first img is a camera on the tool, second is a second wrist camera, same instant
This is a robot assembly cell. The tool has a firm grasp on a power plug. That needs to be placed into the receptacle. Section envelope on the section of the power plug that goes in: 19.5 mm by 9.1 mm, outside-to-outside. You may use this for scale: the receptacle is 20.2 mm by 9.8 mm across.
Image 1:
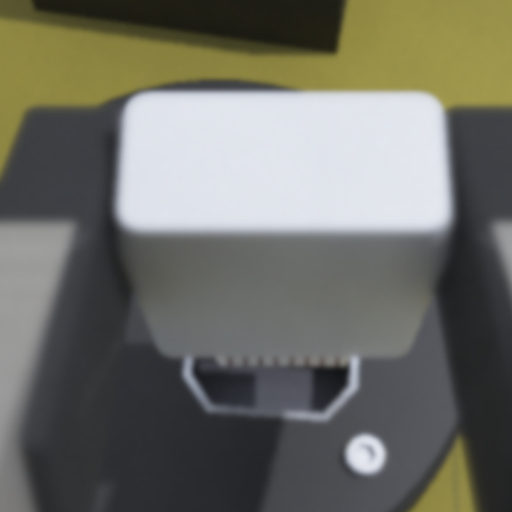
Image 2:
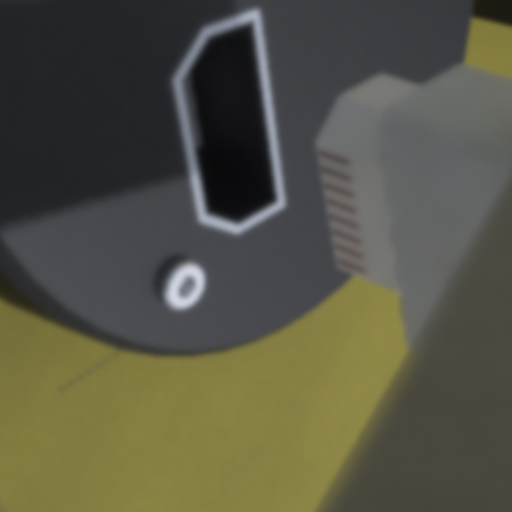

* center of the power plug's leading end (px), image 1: [283, 326]
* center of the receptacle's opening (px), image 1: [270, 371]
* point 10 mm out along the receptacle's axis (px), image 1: [270, 344]
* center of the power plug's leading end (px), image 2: [358, 184]
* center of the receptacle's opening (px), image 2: [231, 132]
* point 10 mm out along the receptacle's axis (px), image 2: [312, 157]
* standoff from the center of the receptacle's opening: 15.1 mm
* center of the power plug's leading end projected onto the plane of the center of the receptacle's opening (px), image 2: [236, 145]
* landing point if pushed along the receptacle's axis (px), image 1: [283, 370]
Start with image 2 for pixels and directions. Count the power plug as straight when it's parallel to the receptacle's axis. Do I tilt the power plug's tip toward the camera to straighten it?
Yes.
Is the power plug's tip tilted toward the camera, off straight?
No.
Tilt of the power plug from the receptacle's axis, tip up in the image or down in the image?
up
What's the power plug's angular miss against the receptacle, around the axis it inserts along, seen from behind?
4 degrees counterclockwise
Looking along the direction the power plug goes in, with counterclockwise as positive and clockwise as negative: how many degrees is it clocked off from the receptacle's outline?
4°
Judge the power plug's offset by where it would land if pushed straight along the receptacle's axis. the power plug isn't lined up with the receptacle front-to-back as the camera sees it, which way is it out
back, away from the camera
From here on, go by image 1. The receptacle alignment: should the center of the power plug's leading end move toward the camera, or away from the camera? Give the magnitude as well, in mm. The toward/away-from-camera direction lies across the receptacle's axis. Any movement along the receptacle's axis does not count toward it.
toward, 0.2 mm
